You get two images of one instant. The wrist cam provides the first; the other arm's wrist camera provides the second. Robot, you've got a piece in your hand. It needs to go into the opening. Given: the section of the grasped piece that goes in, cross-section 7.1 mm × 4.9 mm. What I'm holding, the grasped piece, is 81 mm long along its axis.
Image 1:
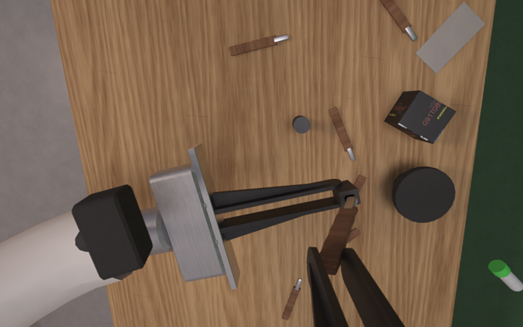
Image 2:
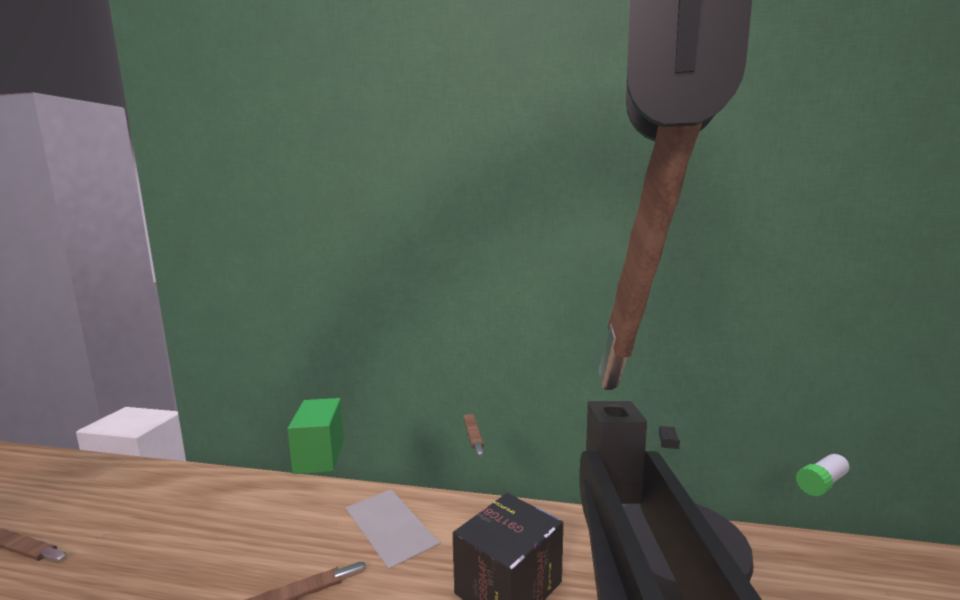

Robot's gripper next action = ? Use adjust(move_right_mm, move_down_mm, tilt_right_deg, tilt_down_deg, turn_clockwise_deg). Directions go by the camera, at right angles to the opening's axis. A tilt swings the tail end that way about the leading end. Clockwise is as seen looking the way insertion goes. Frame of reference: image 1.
adjust(0.6, 2.8, 27, -8, 0)
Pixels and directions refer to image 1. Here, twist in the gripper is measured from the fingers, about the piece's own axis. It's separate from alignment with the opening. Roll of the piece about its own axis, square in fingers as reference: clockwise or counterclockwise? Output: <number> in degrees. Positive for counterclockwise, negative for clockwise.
18
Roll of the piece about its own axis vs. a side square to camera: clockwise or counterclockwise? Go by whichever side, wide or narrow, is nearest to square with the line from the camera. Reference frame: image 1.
counterclockwise
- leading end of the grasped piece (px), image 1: (352, 198)
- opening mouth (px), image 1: (349, 198)
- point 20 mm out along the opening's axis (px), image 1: (359, 208)
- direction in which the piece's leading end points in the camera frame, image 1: [0.45, -0.33, 0.83]
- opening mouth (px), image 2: (616, 410)
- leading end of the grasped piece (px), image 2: (607, 384)
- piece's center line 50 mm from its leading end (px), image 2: (650, 227)
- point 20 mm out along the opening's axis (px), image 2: (619, 341)
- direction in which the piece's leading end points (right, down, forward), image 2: [-0.03, 0.78, 0.62]
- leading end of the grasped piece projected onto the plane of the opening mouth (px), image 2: (605, 410)
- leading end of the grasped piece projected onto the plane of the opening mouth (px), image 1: (349, 194)
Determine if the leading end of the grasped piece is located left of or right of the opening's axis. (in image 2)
left
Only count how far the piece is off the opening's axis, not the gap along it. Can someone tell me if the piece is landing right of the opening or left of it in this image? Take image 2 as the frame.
It's landing left of it.
